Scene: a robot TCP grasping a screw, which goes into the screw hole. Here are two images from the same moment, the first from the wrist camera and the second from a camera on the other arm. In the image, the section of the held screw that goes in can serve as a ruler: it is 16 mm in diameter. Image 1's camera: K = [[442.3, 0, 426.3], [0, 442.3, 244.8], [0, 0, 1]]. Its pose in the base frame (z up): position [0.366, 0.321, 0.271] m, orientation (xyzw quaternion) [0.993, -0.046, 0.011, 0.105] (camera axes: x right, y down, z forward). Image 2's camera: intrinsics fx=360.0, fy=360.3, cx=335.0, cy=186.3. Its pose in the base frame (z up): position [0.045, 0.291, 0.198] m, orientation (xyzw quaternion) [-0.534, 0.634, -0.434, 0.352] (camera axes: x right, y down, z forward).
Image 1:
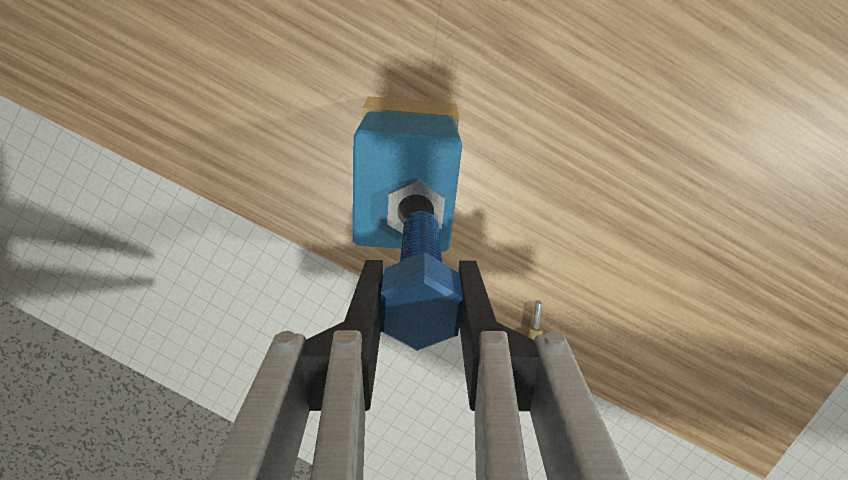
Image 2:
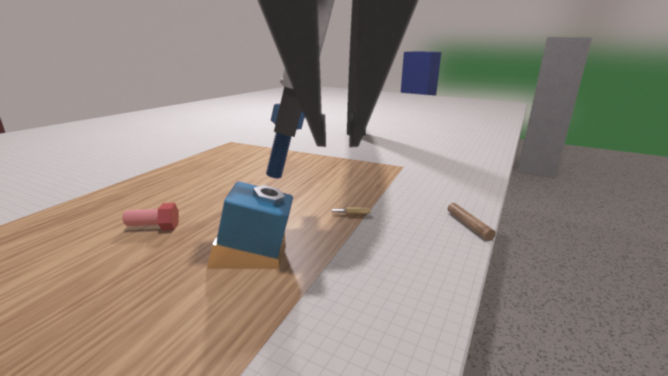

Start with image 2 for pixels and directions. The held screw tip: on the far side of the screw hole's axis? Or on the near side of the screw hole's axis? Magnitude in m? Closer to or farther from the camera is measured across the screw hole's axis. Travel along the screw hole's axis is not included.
far side, 0.003 m
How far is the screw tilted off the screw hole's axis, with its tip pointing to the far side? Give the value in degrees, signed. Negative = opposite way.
0
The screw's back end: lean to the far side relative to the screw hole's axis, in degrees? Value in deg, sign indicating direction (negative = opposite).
0
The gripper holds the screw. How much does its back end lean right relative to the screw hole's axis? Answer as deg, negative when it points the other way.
0
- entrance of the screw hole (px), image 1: [415, 211]
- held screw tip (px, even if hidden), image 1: [421, 227]
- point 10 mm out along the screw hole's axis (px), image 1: [415, 220]
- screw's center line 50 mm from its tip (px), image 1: [420, 289]
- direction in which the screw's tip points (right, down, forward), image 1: [-0.01, -0.46, 0.89]
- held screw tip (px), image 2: [273, 175]
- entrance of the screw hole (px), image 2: [269, 192]
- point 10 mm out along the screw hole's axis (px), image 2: [271, 182]
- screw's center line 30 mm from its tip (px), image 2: [280, 145]
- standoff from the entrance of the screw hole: 0.017 m
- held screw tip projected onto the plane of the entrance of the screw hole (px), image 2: [269, 191]
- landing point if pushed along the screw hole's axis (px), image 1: [421, 212]
